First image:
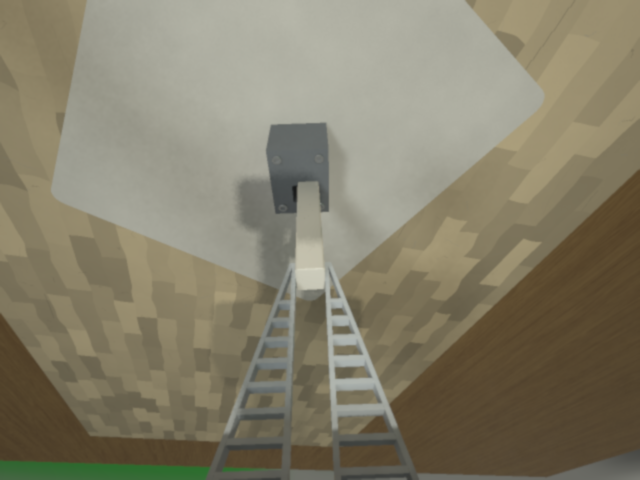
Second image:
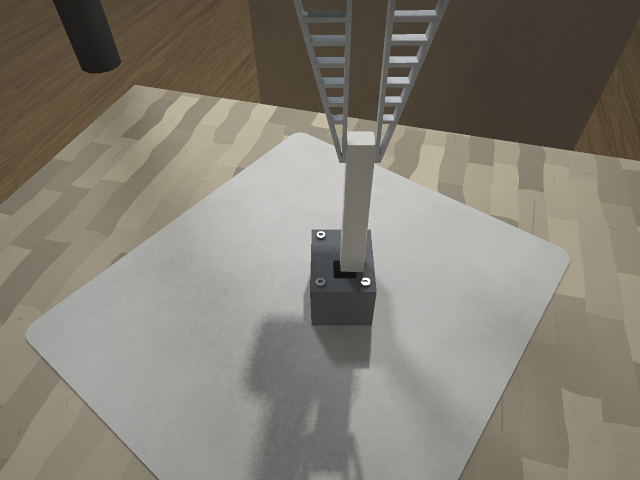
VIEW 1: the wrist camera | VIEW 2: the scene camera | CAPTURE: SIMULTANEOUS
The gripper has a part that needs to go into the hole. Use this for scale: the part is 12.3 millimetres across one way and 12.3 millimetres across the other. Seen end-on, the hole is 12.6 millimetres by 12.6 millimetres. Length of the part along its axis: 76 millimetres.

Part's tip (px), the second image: (351, 264)
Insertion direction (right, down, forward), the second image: [0.01, 0.67, 0.74]
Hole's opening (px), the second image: (344, 269)
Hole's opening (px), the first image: (302, 193)
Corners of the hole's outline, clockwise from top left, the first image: (291, 185), (312, 185), (313, 201), (293, 202)
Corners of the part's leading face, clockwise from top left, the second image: (339, 256), (362, 256), (363, 272), (340, 272)
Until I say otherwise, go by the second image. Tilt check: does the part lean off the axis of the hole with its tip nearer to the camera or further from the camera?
Nearer
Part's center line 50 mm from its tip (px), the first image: (309, 241)
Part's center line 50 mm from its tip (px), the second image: (357, 188)
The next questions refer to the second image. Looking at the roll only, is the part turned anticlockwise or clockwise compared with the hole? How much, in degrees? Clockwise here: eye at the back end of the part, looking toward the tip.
0°
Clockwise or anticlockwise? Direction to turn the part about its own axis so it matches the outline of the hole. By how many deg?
0°
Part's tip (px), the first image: (308, 190)
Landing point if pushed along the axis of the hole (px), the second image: (351, 265)
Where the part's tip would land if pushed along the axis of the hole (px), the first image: (308, 189)
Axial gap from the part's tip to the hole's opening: 0.9 mm
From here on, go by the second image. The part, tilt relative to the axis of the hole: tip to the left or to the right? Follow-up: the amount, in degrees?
0°
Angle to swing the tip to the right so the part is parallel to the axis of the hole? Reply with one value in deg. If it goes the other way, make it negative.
0
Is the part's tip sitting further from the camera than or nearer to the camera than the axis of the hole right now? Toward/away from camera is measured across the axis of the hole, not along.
Further
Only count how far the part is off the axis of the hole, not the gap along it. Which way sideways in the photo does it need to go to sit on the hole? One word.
left
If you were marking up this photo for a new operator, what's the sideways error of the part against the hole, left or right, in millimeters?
Right, 3.4 mm
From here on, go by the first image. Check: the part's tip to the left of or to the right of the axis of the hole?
Right
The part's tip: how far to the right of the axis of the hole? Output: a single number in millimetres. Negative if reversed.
3.5
